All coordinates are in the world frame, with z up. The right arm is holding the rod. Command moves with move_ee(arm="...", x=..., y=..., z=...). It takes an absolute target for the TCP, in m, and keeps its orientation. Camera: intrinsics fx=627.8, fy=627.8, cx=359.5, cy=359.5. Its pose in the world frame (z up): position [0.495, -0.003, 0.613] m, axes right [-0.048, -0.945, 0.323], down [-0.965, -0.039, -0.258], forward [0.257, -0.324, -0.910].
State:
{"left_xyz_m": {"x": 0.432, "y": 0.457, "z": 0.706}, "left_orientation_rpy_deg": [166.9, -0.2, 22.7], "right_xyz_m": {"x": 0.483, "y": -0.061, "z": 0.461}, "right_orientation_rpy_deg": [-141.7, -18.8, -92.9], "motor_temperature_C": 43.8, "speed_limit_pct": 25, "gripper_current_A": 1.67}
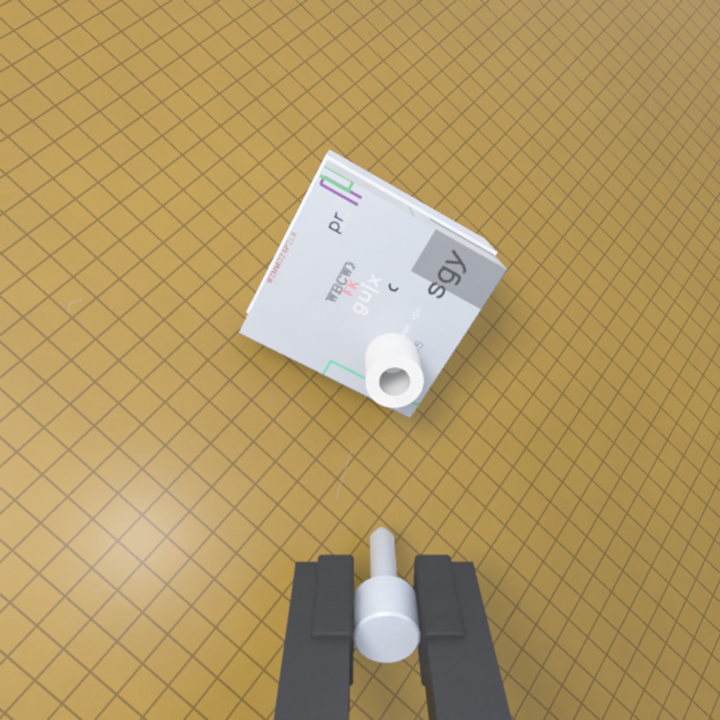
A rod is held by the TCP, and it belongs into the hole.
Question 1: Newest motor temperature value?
43.8 C
